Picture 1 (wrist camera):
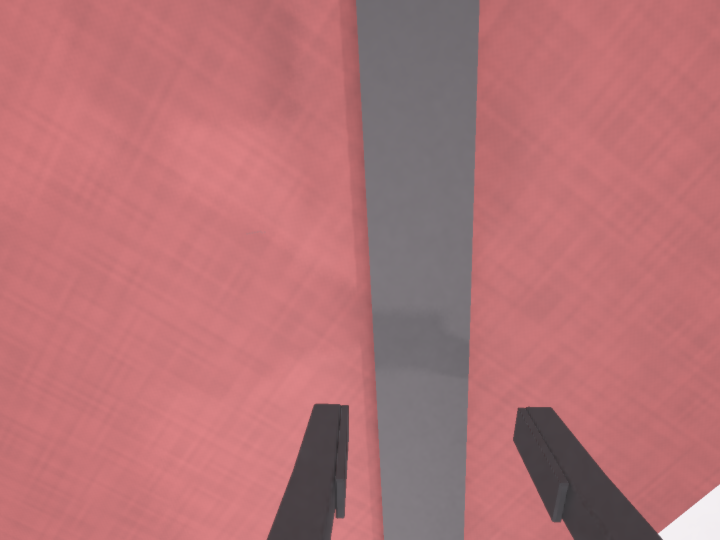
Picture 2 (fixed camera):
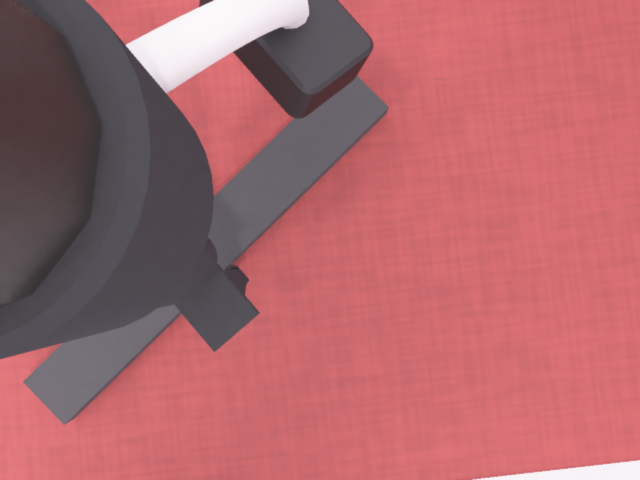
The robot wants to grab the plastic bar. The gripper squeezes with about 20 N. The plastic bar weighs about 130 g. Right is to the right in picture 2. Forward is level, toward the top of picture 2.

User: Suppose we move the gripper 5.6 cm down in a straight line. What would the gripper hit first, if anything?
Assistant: The table
